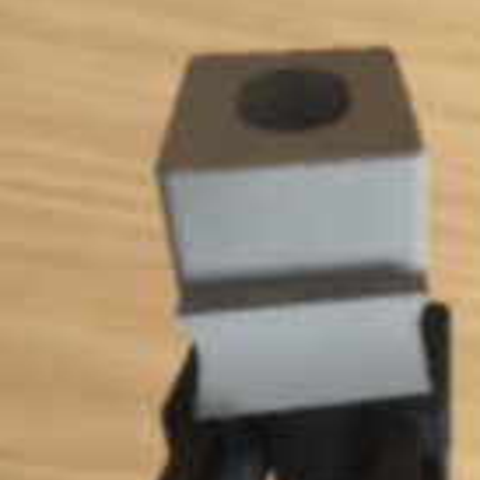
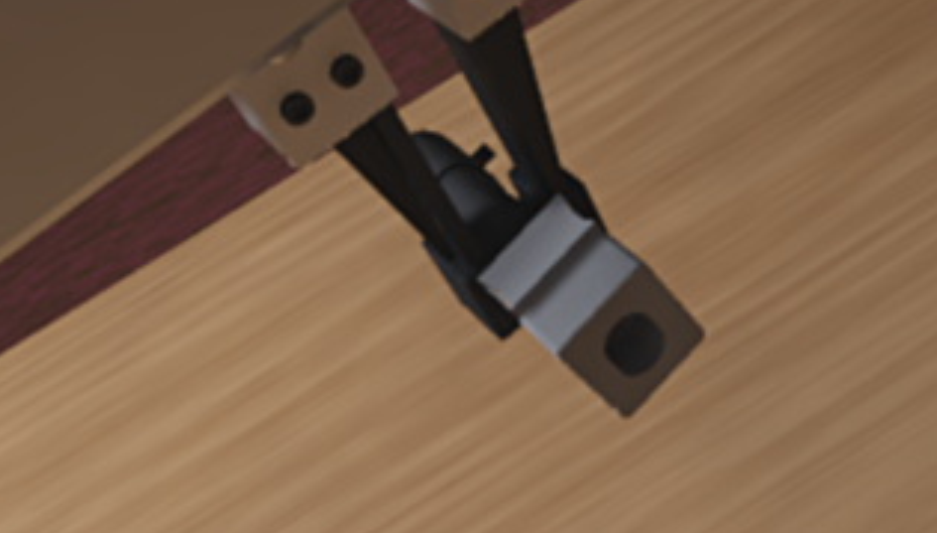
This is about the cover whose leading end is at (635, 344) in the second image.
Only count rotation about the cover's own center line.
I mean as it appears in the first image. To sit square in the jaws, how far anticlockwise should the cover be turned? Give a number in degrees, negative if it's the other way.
-10.7
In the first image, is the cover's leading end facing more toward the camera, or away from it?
Toward
